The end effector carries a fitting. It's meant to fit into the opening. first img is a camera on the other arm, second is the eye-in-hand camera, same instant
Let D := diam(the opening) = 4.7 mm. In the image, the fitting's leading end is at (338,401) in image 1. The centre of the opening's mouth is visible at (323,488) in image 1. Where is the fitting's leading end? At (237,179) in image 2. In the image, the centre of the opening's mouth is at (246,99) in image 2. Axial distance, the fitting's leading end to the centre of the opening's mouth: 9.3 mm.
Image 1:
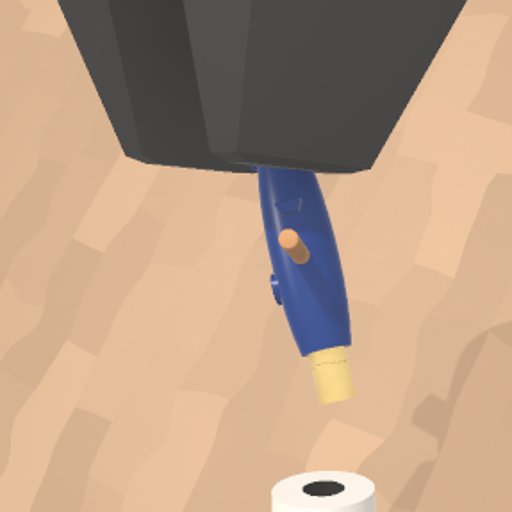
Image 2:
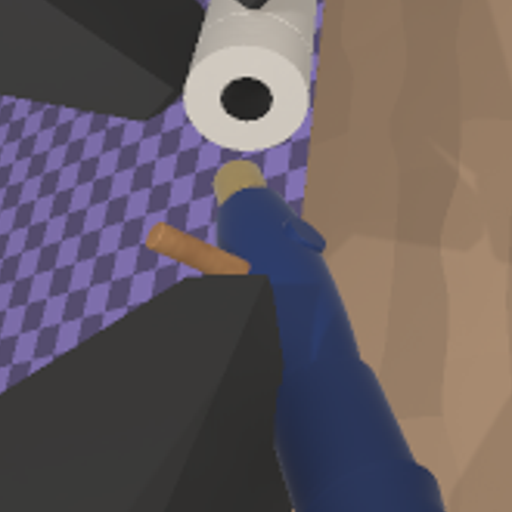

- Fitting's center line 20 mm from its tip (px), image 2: (295,331)
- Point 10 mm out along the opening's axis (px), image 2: (235,161)
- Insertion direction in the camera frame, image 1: [0.02, 0.99, 0.17]
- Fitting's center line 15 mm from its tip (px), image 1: (307,267)
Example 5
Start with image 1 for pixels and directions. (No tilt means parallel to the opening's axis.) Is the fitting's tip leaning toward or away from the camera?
It's leaning toward the camera.
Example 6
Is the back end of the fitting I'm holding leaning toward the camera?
No.
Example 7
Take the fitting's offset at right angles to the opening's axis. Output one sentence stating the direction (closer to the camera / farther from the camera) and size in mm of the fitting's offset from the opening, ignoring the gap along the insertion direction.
The fitting is 1.3 mm farther from the camera.
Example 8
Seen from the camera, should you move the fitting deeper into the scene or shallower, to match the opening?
Shallower
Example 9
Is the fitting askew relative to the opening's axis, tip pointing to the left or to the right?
Right
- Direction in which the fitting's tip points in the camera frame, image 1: [0.23, 0.97, -0.04]
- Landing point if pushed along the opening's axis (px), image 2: (247,120)
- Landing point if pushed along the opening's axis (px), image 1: (340,483)
